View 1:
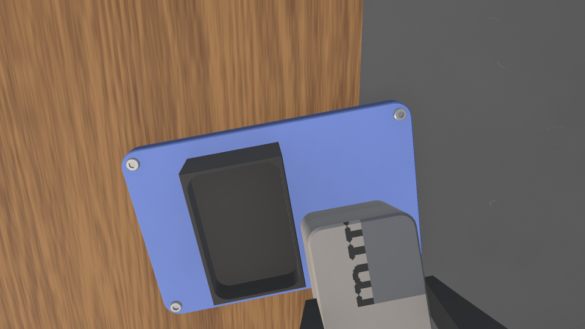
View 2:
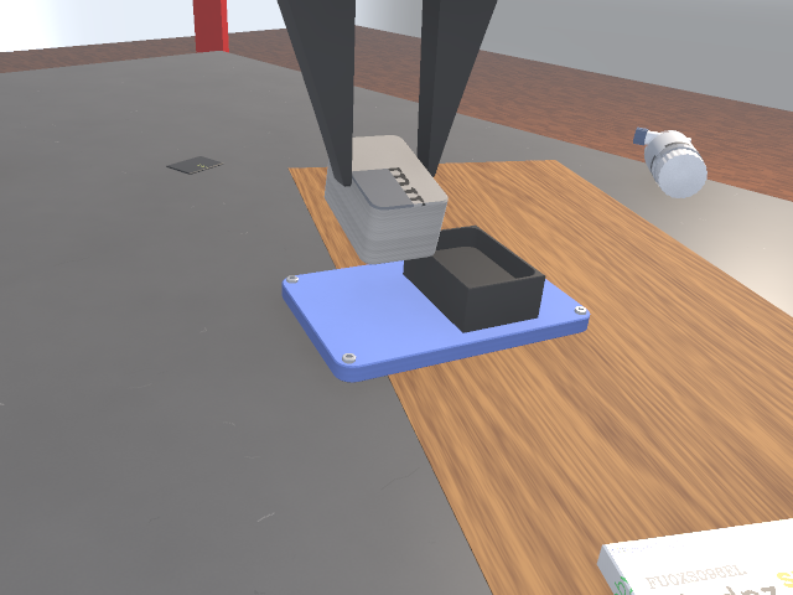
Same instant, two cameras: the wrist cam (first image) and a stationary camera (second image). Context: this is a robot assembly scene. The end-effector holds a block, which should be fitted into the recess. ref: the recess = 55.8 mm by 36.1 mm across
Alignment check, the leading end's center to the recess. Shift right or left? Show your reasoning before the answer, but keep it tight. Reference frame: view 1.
Leading end at (355, 274), recess at (246, 234)
Gap along the axis ≈ 11.1 mm
Pushed straight in, it lands at (348, 260)
Its miss has a component of 93.7 px right
Scale that way ≈ 2.45 px/mm
Offset = 93.7 / 2.45 = 38.2 mm
Final answer: Left

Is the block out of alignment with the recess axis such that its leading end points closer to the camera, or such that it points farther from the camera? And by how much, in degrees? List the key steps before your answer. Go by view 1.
If it were straight, the block would be seen about 35° from end-on
It's seen about 21° from end-on
Its tail end leans 35 - 21 = 14° closer to the camera, so its leading end points farther from the camera
Final answer: Farther, 14°

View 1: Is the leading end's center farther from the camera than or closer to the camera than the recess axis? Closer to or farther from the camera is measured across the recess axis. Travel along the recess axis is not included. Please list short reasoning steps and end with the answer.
View 1: leading end at (355, 274), recess at (246, 234)
View 2: leading end at (377, 224), recess at (472, 253)
Let g be the gap along the axis, d the offset away from view 1's camera, and s the offset to the right in view 1
s ≈ 38.2 mm
In view 1 it looks 15.2 mm out along the axis: 0.44 g + 0.87 d - 0.24 s = 15.2
In view 2 it looks 8.1 mm out along the axis: 0.91 g + 0.33 d - 0.25 s = 8.1
Solving: g = 11.3 mm, d = 22.3 mm
Final answer: Farther

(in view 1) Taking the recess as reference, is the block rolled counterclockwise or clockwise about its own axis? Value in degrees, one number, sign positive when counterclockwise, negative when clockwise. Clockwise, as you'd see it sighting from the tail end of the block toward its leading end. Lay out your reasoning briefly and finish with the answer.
Across its leading end, its midline runs from (312, 282) to (397, 266)
Matched to the recess, that would run from (312, 283) to (396, 266)
So it's rolled about 1° clockwise
Final answer: -1
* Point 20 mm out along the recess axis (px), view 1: (245, 259)
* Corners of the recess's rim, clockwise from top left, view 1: (183, 177), (278, 159), (301, 284), (216, 302)
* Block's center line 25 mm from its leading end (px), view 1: (370, 298)
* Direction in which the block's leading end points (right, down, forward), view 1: [-0.05, -0.06, 1.00]
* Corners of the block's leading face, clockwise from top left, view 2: (323, 194), (388, 188), (436, 255), (364, 266)
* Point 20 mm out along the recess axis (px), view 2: (477, 213)
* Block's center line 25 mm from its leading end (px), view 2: (386, 177)
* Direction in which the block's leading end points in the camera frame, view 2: [-0.16, 0.74, 0.65]
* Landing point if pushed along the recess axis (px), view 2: (376, 246)
